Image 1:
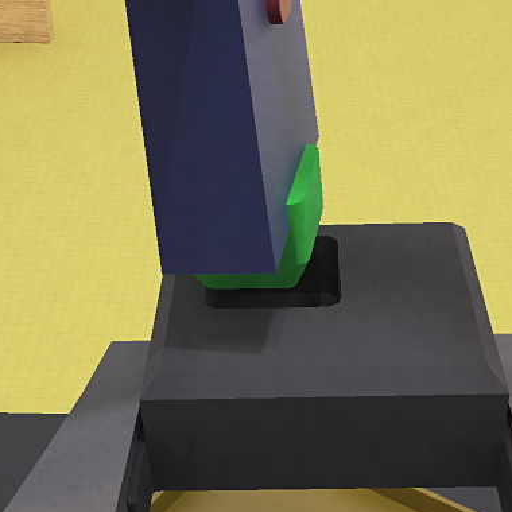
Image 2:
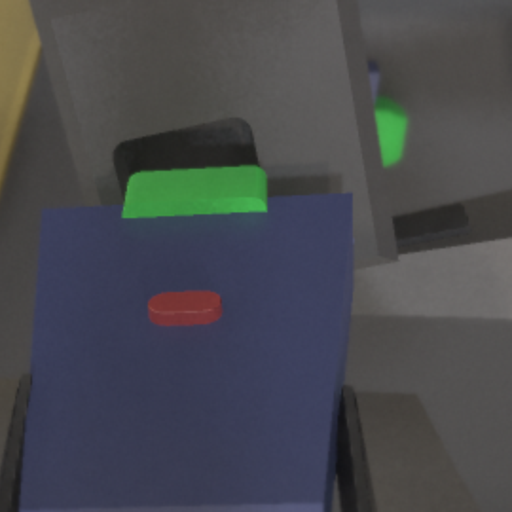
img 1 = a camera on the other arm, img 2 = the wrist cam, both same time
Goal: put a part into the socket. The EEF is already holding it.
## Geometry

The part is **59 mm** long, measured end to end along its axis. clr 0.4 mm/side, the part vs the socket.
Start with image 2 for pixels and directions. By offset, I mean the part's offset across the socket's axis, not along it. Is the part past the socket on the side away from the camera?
Yes
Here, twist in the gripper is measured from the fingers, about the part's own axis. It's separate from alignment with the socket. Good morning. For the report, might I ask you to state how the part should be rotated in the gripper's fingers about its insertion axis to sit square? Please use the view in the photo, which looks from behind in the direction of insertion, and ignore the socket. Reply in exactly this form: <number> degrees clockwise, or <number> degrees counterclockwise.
7 degrees clockwise
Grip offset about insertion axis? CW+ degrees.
-7°
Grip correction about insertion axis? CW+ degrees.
+7°
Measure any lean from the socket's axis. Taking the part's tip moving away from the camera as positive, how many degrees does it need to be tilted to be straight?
5°
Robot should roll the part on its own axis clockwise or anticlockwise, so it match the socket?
anticlockwise
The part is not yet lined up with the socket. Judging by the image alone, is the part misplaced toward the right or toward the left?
Toward the right
